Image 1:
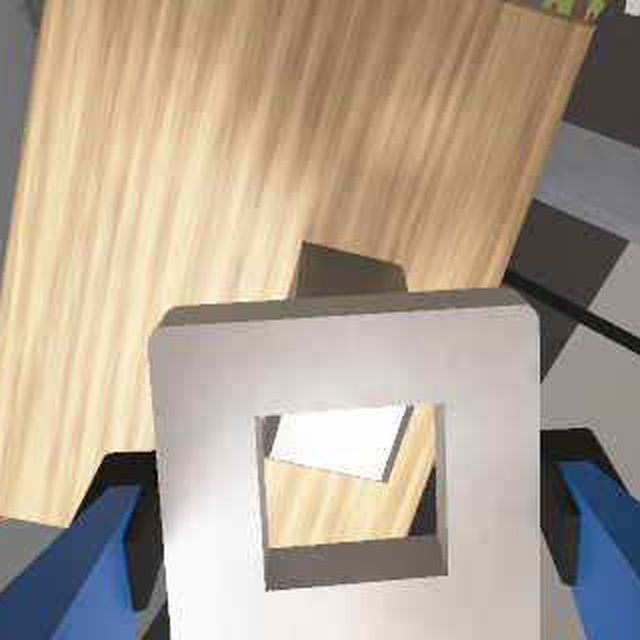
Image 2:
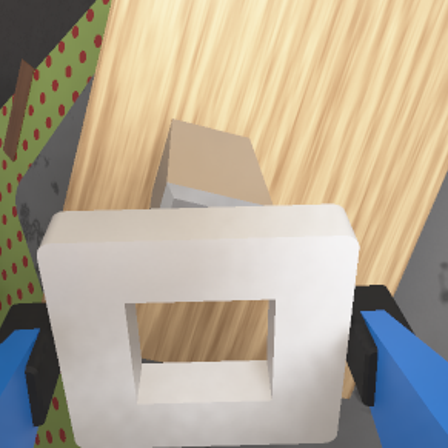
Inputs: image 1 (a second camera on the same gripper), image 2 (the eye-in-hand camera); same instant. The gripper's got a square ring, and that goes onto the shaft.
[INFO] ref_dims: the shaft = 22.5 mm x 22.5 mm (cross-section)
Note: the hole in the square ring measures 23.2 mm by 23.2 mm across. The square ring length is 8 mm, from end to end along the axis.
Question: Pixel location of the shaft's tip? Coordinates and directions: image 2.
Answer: (206, 248)

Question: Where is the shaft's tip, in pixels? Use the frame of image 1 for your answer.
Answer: (340, 421)

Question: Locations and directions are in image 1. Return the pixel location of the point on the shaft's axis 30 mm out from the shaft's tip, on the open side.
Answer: (342, 591)

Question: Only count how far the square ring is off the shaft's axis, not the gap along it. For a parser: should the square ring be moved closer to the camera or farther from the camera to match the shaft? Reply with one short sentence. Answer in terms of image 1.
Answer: It should be moved farther from the camera.

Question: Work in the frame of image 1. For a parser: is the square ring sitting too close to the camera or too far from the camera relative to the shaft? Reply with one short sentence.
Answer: It is too close to the camera.

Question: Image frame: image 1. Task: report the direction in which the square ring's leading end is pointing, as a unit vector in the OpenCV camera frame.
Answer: [-0.07, -0.12, 0.99]

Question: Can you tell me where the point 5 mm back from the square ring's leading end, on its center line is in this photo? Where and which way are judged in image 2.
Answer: (202, 340)

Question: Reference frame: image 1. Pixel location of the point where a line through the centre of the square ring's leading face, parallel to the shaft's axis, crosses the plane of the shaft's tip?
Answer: (348, 398)

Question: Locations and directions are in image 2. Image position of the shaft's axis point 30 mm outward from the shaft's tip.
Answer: (214, 367)

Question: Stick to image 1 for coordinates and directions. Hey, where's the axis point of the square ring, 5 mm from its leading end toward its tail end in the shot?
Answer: (352, 485)

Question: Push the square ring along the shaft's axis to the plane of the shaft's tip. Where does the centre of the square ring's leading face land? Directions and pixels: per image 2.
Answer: (200, 267)

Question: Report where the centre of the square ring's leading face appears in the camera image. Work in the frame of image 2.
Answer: (202, 315)

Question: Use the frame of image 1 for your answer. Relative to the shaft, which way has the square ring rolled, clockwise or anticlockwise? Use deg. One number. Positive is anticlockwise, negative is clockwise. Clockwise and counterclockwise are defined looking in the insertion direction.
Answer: 18

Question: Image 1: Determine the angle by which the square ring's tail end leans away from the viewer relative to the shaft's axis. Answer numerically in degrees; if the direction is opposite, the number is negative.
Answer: -9

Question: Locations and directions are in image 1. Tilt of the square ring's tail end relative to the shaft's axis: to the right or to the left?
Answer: Right

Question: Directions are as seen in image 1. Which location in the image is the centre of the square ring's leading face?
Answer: (350, 462)
